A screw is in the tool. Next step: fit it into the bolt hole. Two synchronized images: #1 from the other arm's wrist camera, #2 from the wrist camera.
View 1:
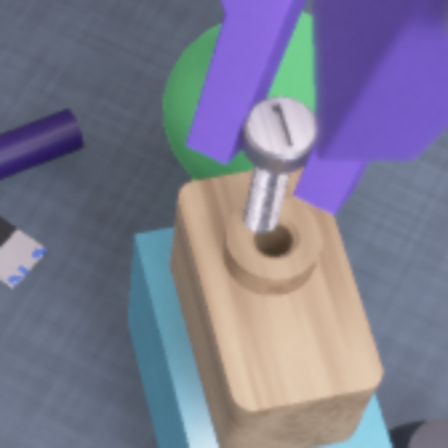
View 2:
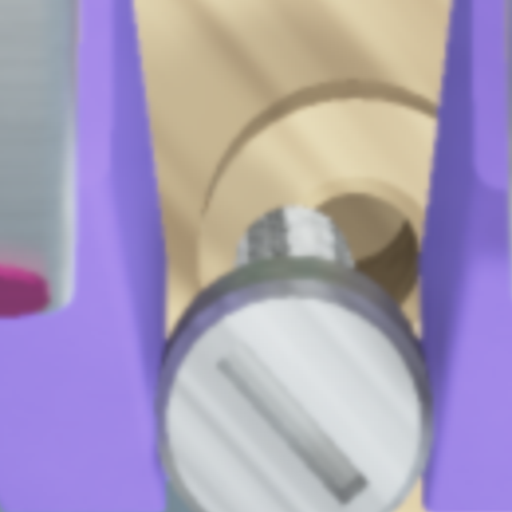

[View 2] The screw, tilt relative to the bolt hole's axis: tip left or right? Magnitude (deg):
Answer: 0°

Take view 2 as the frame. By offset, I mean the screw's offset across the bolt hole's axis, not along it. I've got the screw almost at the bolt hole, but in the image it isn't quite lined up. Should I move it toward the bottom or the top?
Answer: bottom

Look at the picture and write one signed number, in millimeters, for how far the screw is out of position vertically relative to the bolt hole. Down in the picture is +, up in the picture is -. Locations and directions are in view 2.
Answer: -1 mm
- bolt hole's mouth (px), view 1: (274, 236)
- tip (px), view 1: (260, 218)
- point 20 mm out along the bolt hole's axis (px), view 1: (286, 191)
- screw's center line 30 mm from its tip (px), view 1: (277, 146)
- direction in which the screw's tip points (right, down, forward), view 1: [0.01, 0.37, 0.93]
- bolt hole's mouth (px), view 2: (356, 264)
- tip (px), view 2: (293, 262)
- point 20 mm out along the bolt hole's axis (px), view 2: (364, 336)
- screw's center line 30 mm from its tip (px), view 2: (293, 384)
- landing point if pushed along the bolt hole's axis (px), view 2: (293, 252)
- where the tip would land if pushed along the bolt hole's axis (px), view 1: (258, 226)

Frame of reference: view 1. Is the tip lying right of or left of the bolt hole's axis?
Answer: left

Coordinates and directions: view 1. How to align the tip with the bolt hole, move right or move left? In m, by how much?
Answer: right, 0.004 m
